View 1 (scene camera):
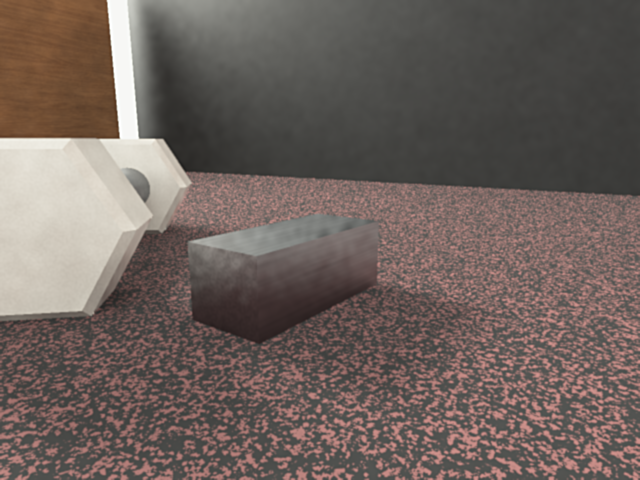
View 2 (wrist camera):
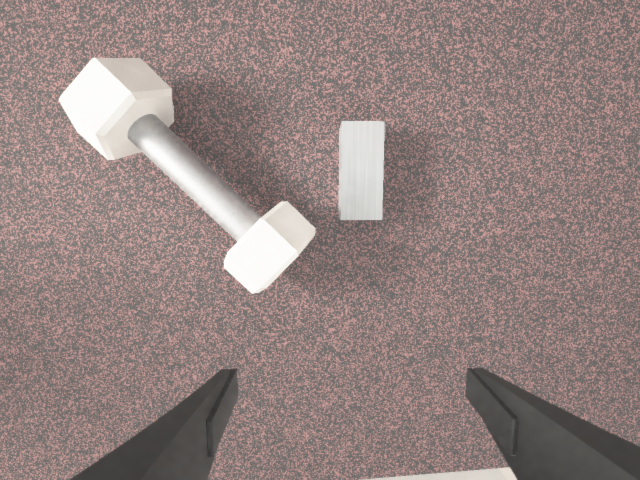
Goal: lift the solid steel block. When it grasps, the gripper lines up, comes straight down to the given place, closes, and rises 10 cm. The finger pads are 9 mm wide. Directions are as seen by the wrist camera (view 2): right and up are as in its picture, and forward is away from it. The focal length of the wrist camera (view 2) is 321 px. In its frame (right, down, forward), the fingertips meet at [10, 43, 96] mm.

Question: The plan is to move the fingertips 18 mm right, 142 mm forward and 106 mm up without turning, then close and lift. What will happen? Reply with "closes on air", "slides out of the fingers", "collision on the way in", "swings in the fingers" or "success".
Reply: success

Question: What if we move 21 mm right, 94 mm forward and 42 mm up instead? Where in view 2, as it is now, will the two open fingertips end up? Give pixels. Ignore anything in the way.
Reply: [314, 240] and [429, 240]

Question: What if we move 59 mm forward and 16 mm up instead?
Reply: [269, 295] and [410, 295]
